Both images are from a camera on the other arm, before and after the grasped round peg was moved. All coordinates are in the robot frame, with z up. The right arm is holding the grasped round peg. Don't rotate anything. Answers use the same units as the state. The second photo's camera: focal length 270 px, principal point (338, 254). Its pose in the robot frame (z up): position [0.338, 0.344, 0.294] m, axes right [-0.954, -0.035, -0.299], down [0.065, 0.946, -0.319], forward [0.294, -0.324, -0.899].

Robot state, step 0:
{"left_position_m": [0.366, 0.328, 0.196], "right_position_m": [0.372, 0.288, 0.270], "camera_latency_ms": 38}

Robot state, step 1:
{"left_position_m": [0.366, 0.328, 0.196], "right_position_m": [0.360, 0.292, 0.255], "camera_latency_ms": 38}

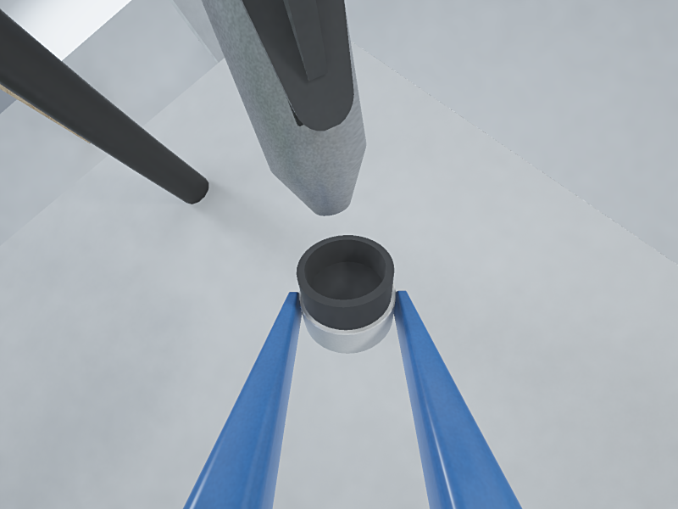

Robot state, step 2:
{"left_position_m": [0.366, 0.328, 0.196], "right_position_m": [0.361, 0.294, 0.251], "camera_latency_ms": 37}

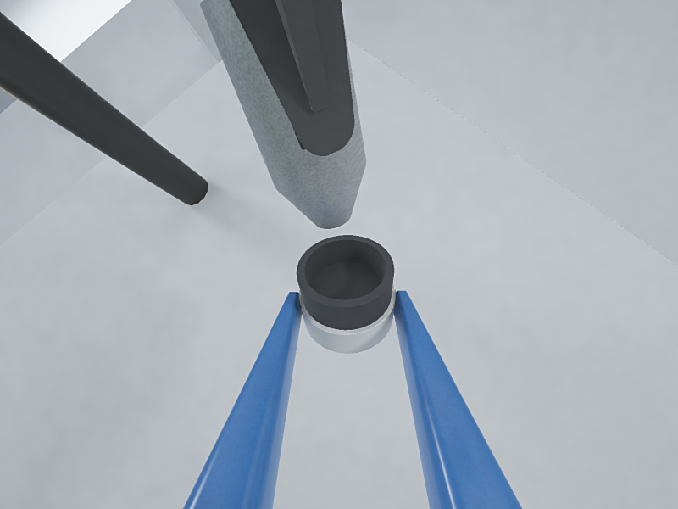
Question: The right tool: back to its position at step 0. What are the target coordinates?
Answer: [0.372, 0.288, 0.270]
